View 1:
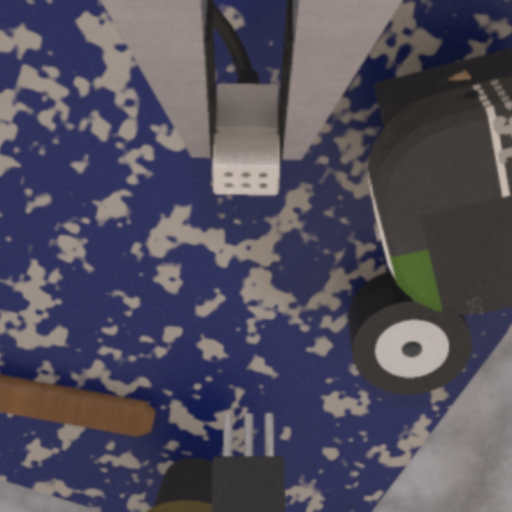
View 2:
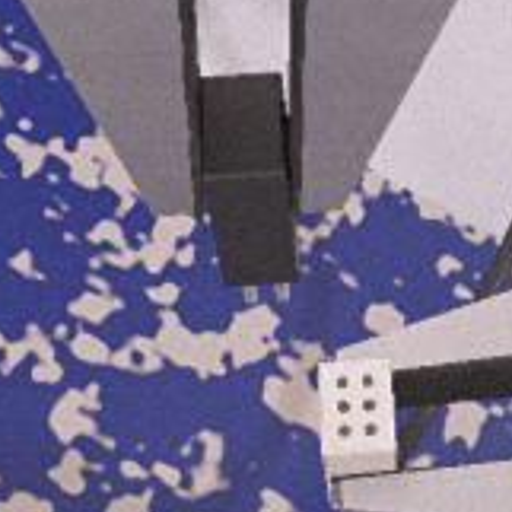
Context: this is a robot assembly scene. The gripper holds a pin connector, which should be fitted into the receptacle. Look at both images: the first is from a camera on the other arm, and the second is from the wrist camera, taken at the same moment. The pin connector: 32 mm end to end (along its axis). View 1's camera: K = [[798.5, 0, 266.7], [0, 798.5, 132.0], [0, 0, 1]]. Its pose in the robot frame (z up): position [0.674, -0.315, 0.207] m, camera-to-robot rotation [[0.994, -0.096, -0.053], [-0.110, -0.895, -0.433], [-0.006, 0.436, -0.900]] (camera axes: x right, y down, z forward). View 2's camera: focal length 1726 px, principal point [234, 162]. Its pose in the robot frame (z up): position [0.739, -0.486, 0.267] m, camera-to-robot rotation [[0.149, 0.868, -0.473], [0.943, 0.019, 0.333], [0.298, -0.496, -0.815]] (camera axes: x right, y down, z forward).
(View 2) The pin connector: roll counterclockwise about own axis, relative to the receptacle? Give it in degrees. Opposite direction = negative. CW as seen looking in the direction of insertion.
0
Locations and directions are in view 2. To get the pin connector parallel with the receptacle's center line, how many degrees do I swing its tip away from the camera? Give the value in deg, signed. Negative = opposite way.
-1
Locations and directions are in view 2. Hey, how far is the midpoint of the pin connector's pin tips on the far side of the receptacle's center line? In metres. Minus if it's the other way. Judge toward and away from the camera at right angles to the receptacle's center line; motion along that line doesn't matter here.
-0.0005
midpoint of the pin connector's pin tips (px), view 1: [248, 418]
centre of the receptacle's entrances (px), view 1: [246, 181]
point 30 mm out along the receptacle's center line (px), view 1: [243, 316]
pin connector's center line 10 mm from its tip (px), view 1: [248, 478]
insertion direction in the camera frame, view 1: [0.00, -0.76, 0.65]
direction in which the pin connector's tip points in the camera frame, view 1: [-0.01, -0.75, 0.66]
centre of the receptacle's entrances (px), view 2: [355, 405]
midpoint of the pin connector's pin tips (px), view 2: [266, 268]
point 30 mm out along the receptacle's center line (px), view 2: [345, 310]
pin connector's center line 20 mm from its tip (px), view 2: [251, 183]
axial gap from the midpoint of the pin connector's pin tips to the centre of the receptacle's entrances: 0.0451 m
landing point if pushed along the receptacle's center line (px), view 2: [294, 417]
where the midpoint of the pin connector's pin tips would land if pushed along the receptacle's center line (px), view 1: [251, 205]
